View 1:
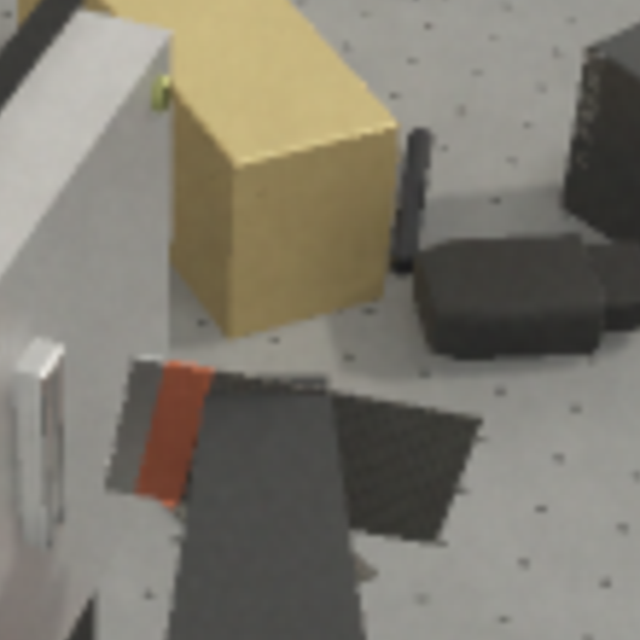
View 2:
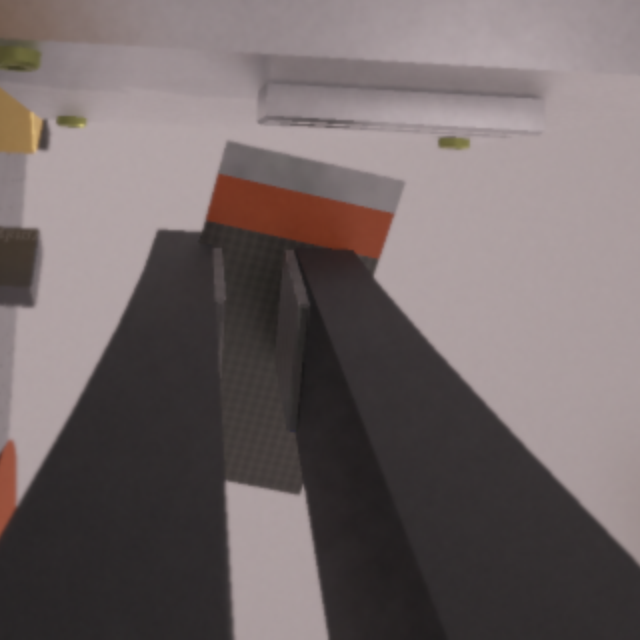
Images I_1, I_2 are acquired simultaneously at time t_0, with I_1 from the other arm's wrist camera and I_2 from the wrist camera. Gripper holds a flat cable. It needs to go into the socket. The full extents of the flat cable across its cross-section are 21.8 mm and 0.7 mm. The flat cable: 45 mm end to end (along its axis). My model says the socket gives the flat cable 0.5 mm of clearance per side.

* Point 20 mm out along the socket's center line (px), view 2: (388, 330)
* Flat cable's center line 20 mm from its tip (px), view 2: (270, 312)
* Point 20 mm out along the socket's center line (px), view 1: (212, 492)
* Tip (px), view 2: (316, 161)
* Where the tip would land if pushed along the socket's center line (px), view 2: (317, 137)
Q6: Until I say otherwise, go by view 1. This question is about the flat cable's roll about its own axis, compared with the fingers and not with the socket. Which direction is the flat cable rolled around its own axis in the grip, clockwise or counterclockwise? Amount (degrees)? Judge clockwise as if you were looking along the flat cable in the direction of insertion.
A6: 4 degrees clockwise
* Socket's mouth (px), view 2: (395, 130)
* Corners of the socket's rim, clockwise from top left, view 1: (56, 371), (61, 516), (56, 525), (50, 380)
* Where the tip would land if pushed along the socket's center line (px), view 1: (97, 418)
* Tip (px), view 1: (118, 423)
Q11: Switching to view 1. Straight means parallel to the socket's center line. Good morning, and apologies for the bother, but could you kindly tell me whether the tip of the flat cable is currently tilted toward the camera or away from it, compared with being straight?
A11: Toward
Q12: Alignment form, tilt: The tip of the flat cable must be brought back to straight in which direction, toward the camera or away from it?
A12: The tip must be brought back 21° away from the camera.
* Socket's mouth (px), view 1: (56, 450)
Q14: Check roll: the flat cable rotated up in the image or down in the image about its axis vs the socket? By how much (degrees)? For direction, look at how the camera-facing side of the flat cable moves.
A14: 3 degrees up
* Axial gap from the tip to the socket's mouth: 2.8 mm
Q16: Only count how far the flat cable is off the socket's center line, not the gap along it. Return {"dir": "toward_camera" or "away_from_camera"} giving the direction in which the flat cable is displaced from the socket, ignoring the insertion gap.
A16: {"dir": "away_from_camera"}
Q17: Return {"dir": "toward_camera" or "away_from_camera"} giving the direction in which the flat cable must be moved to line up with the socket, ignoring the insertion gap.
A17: {"dir": "toward_camera"}
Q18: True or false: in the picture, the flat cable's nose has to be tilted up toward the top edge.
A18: True
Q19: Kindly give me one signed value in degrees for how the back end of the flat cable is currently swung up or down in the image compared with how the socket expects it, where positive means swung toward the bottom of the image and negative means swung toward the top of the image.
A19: -5°
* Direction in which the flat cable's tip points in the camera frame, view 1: [-0.97, -0.14, -0.18]
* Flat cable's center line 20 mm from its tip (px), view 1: (273, 450)
